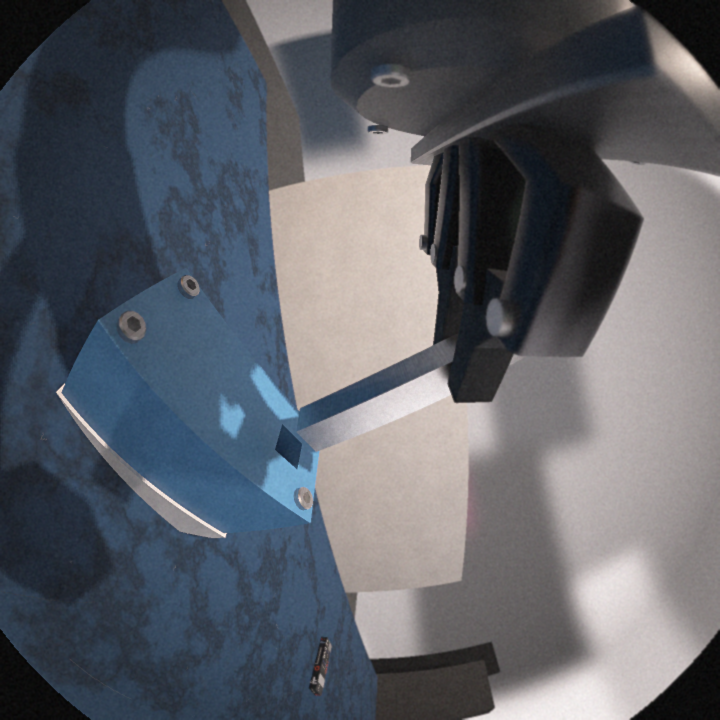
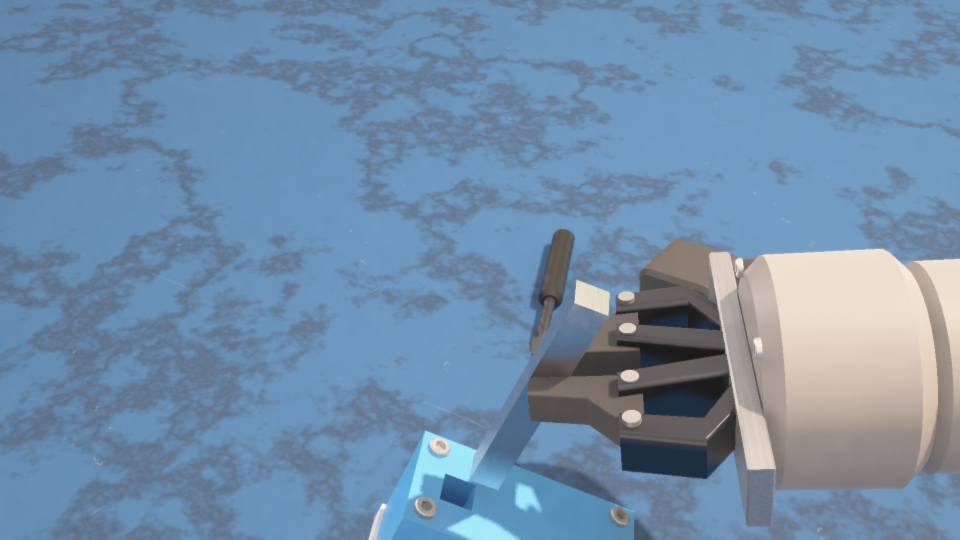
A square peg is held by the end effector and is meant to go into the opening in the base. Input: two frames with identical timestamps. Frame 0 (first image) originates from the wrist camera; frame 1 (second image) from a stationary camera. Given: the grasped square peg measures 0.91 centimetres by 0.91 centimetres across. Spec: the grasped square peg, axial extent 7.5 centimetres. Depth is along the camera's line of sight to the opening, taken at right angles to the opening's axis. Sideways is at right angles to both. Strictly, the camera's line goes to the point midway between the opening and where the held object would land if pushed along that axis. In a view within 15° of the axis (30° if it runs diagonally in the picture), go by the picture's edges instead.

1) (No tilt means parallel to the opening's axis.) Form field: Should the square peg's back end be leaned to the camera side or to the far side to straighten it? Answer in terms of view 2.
The back end should be leaned 3.5° to the far side.
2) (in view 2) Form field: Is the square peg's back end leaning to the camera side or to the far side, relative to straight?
The back end leans 3.5° to the camera side.
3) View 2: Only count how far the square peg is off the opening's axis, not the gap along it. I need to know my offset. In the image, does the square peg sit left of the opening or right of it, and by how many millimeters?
Right of it, 4 mm
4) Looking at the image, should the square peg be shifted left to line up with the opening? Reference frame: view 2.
Yes
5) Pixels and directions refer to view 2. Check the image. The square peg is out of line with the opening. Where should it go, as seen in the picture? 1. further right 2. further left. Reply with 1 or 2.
2
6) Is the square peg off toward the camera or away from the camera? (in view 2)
away from the camera
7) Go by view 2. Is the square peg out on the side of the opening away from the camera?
Yes
